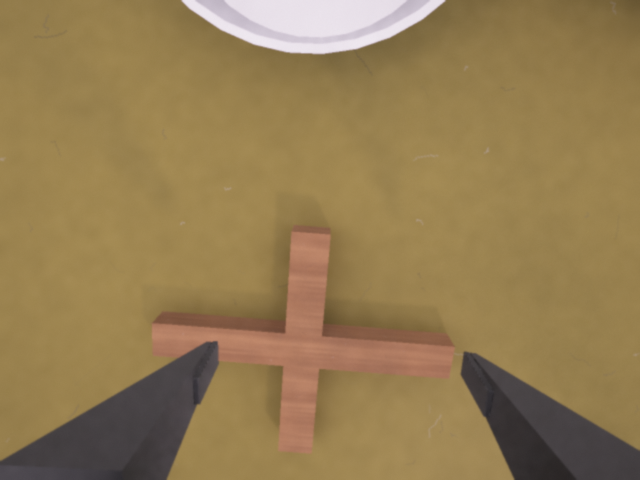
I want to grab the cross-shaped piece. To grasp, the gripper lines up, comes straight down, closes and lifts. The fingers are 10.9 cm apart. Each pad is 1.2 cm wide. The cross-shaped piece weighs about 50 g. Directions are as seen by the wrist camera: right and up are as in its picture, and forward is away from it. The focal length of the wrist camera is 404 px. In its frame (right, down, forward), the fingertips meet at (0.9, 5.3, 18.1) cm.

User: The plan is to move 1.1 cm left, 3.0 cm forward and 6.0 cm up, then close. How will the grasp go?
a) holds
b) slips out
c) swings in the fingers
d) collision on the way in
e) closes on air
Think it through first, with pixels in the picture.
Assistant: Open fingertips: (211, 222) and (419, 231)
Their height above the table: 0.7 cm
Way in: clear.
The fingers overlap it by 0.8 cm from their tips.
Width at the pads: 1.9 cm
Once gripped, the pads press on it head-on.
Weight: about 50 g
Center of mass: (303, 344), 6.6 cm horizontally from the middle of where it's gripped
The pads can hold that.
Answer: a
